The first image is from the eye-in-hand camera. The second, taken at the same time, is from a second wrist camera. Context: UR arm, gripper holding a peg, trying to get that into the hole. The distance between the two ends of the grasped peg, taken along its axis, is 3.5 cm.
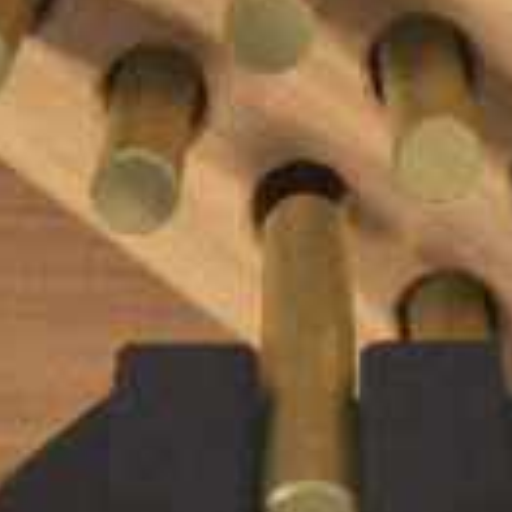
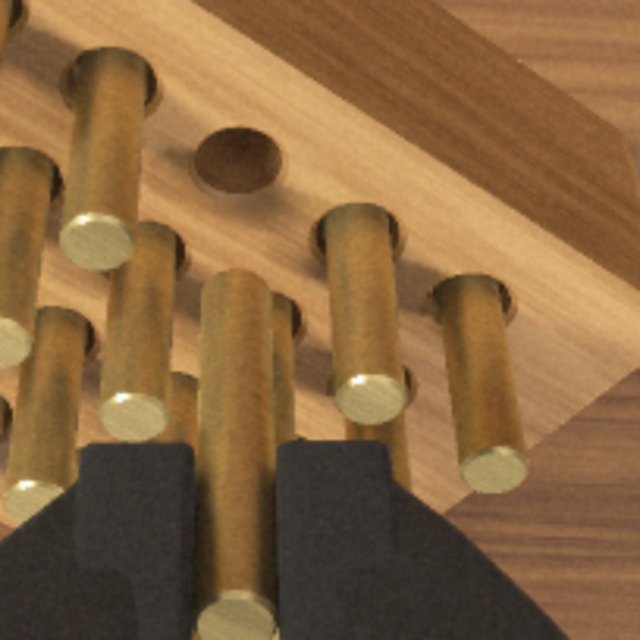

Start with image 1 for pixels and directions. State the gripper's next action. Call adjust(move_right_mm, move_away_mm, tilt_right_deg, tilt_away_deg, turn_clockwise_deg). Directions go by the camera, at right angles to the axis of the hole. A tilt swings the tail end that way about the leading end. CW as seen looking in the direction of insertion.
adjust(-0.3, 3.4, 0, -6, 0)
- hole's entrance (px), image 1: (302, 212)
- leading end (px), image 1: (306, 231)
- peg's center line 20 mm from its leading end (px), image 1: (308, 383)
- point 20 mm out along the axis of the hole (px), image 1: (303, 322)
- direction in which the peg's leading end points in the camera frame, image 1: [0.00, -0.28, 0.96]
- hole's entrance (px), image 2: (238, 165)
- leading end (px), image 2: (236, 293)
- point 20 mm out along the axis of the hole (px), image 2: (239, 328)
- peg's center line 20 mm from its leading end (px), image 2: (235, 463)
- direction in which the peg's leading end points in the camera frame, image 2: [0.01, -0.50, 0.86]
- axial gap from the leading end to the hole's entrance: 1.26 cm
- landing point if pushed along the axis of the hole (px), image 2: (235, 194)
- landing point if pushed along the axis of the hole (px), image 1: (305, 168)
